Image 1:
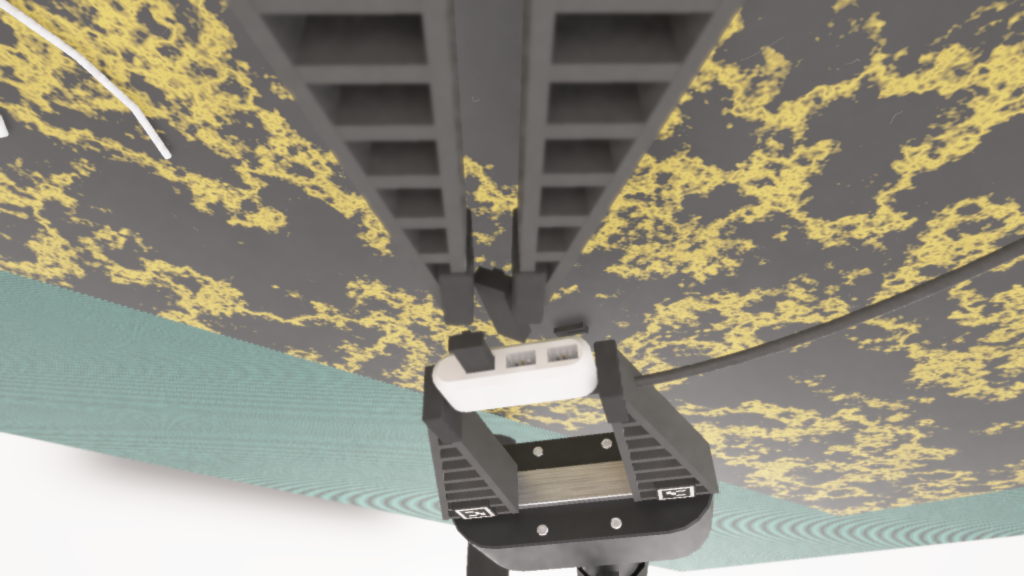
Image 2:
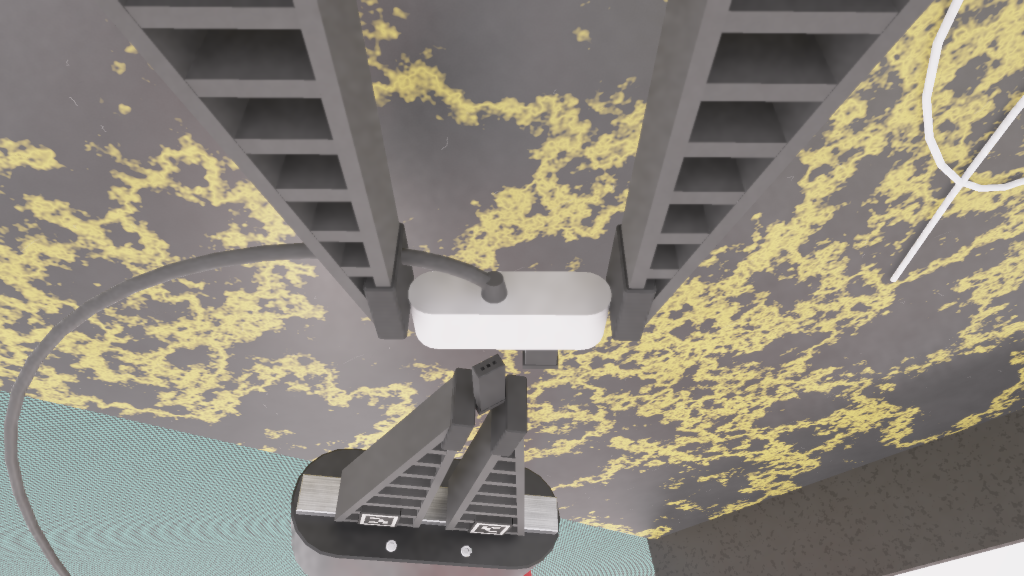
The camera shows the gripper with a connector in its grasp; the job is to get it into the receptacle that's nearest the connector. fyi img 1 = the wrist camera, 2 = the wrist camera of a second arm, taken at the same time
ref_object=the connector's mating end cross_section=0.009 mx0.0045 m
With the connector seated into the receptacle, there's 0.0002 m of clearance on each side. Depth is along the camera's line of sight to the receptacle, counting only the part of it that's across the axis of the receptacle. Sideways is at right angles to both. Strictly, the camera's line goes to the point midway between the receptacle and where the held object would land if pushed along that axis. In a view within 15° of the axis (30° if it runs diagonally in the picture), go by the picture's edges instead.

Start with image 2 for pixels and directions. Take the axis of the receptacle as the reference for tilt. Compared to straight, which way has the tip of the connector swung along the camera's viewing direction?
Toward the camera
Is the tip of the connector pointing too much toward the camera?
Yes
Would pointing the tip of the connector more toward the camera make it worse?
Yes
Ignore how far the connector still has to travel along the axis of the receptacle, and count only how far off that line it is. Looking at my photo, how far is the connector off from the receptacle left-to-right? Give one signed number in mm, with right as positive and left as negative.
-2 mm
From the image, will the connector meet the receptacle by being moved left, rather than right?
No
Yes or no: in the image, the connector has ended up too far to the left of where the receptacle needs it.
Yes
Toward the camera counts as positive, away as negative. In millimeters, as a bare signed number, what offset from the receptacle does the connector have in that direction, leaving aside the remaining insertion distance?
1
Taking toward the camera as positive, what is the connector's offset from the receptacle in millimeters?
1 mm
